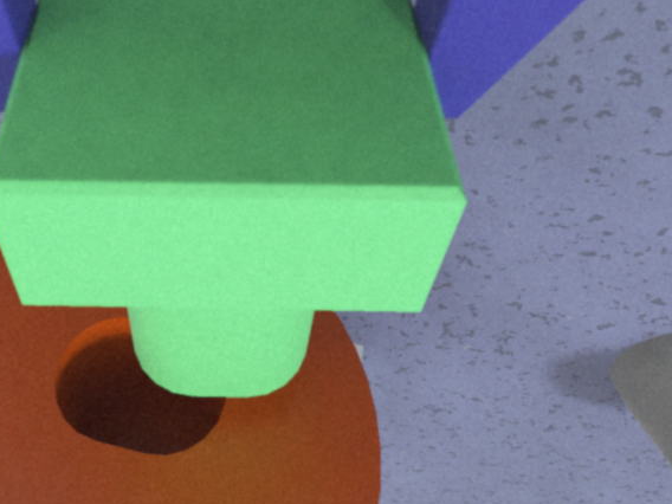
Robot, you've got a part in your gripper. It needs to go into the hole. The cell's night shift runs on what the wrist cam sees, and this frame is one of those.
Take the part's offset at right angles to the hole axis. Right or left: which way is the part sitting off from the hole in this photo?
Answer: right

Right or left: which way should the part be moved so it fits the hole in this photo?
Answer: left

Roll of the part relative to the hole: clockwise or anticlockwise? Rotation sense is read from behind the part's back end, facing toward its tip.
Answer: Anticlockwise

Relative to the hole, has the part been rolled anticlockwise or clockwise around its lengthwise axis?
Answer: Anticlockwise

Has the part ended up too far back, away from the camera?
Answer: Yes

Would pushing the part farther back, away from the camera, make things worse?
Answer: Yes

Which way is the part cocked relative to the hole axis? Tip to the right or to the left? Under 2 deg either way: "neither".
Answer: neither

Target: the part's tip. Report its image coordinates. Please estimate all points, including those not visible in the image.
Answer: x=220, y=333

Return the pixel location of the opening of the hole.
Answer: x=140, y=381

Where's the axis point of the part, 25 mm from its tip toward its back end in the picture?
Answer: x=220, y=269

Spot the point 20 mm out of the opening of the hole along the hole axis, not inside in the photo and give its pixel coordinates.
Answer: x=133, y=337

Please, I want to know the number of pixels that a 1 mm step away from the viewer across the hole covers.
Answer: 4.7

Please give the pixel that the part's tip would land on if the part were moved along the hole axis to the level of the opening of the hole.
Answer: x=219, y=353

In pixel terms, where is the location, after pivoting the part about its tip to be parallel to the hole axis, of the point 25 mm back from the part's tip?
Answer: x=220, y=269

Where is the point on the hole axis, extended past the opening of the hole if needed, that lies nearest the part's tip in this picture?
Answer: x=137, y=361
